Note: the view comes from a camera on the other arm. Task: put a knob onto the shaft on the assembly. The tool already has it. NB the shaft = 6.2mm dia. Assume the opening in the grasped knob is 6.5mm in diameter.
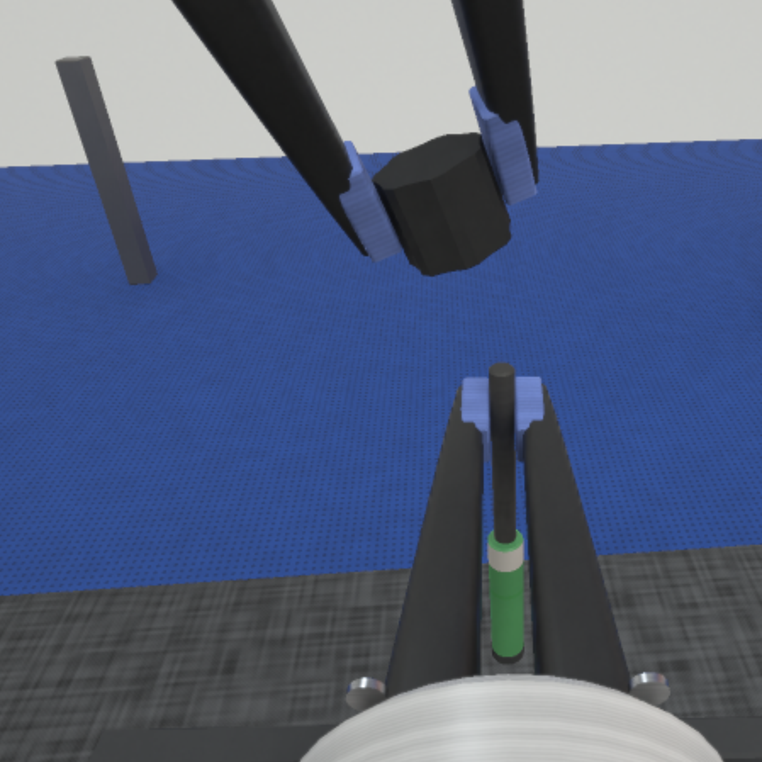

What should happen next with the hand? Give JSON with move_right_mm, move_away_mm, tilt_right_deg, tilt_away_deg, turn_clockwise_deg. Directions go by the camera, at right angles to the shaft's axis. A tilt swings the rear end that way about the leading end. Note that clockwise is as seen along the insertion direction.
{"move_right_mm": 7.9, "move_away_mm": -5.8, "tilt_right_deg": 18, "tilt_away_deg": 4, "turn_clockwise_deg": 0}
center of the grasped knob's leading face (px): (461, 245)
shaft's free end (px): (501, 367)
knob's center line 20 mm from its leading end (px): (427, 159)
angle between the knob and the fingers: 22.9 degrees
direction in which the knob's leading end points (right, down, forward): [0.32, 0.73, 0.60]
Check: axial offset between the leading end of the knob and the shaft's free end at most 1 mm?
no
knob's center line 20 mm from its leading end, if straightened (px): (456, 152)
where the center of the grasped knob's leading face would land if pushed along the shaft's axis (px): (467, 356)
